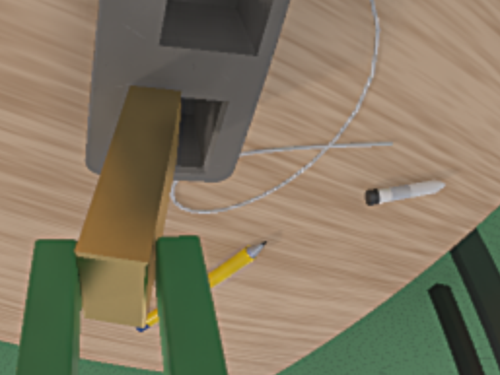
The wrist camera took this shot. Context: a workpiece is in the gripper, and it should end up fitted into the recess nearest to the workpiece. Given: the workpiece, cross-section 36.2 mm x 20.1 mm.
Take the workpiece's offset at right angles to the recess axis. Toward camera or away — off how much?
12 mm toward the camera.
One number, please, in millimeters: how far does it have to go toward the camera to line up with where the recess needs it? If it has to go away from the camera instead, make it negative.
-12 mm
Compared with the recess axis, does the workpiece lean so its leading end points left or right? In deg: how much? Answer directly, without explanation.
Right, 11°
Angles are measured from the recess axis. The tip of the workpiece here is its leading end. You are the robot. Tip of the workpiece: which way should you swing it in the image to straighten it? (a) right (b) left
b
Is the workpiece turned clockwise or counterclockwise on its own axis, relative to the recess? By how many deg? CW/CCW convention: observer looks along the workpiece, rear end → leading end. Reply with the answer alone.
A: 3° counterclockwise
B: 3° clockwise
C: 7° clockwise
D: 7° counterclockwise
D
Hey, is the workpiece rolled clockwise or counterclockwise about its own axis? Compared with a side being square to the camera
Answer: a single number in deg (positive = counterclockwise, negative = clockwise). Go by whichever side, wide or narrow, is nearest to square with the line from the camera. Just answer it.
9
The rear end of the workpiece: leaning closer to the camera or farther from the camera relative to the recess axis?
Closer
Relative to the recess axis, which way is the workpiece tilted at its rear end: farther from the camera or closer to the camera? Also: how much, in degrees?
Closer, 3°
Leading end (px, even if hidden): [154, 123]
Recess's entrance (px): [187, 137]
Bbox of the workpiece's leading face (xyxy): [132, 86, 179, 157]
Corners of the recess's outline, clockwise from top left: [169, 99], [223, 104], [203, 171], [154, 167]
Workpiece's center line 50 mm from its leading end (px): [132, 214]
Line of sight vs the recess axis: 42°
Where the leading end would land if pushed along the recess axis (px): [154, 119]
